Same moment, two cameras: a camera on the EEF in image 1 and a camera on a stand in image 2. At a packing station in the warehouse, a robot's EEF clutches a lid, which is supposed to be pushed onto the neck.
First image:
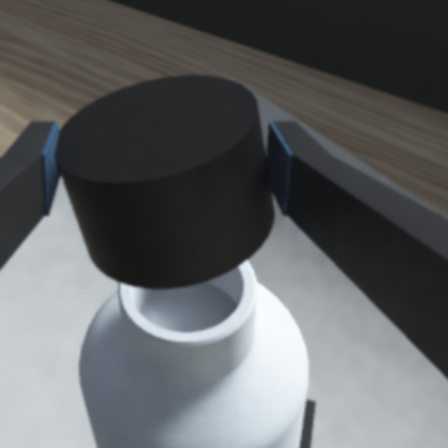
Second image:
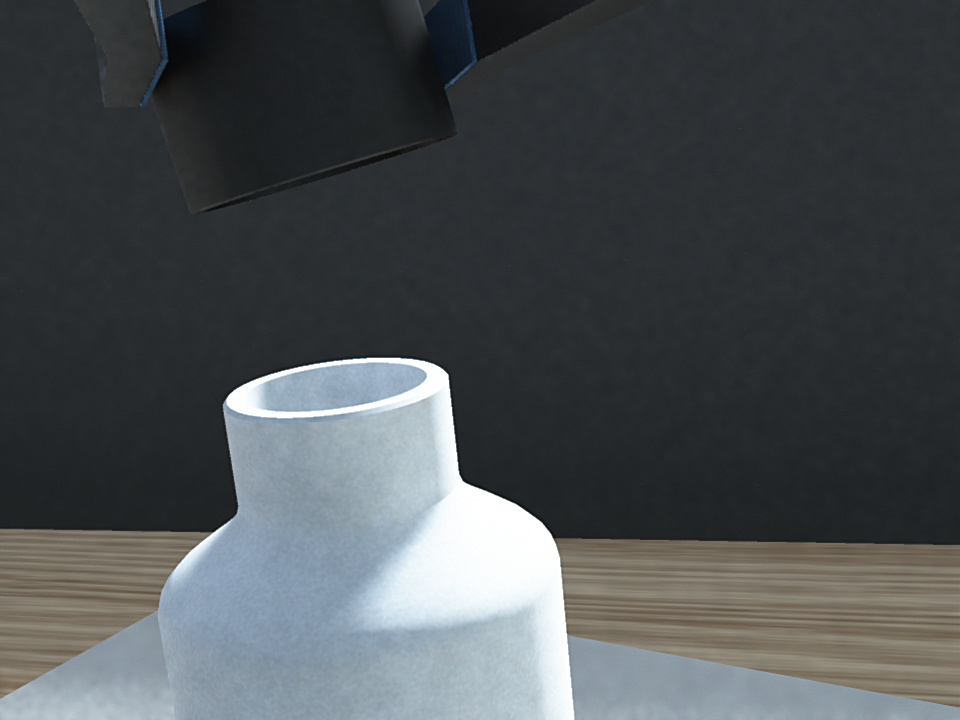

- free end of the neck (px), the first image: (186, 283)
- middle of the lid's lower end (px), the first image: (178, 222)
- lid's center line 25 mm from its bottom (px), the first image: (154, 128)
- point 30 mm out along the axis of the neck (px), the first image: (181, 206)
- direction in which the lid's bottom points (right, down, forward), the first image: [0.23, 0.85, 0.48]
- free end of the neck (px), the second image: (335, 385)
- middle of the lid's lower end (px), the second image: (326, 174)
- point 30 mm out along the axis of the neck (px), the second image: (313, 212)
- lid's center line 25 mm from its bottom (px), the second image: (275, 17)
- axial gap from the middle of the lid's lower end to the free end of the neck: 36.8 mm
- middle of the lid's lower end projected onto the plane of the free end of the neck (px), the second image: (355, 400)
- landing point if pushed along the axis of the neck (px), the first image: (185, 319)

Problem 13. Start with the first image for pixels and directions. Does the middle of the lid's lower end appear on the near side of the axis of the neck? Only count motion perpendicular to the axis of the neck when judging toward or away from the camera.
yes

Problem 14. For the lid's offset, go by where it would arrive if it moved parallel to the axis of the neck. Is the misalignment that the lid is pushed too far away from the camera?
No

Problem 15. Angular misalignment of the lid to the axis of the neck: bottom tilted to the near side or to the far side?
near side

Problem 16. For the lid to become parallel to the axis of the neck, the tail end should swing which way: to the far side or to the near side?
near side

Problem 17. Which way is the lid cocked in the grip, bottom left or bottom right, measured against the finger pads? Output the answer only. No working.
right

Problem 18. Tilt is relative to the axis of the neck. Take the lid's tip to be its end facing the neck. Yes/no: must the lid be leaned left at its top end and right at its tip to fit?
no

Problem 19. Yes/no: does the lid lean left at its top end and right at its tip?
yes

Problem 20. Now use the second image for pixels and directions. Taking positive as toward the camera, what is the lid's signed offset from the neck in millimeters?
+11.7 mm

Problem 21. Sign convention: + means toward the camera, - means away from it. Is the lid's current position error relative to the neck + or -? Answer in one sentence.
The error is +.
